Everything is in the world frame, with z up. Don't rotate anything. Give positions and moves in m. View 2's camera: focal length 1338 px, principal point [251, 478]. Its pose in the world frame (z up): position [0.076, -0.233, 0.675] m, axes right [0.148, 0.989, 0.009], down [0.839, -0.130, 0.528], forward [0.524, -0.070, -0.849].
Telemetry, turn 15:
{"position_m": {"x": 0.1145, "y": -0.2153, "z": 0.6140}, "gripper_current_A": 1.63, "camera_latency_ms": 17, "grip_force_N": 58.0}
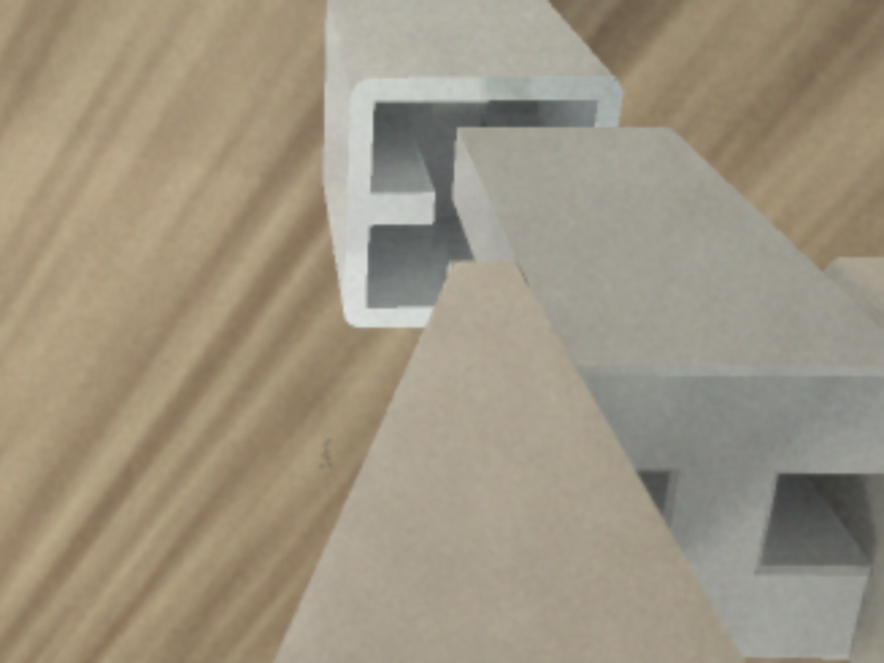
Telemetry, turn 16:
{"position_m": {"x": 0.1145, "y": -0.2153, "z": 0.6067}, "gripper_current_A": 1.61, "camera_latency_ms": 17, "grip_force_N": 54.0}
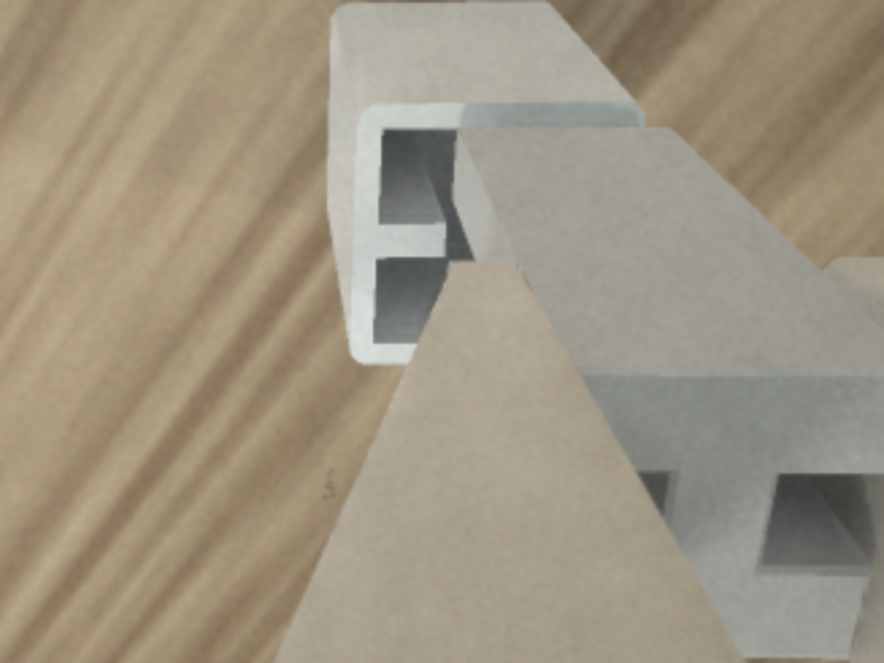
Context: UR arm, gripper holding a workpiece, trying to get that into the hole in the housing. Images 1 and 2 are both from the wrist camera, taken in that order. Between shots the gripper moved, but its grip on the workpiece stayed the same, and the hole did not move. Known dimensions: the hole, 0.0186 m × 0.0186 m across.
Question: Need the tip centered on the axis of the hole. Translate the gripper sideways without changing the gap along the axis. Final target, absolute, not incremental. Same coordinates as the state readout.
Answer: {"x": 0.1155, "y": -0.2200, "z": 0.6067}

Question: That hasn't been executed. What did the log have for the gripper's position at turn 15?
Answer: {"x": 0.1145, "y": -0.2153, "z": 0.6140}
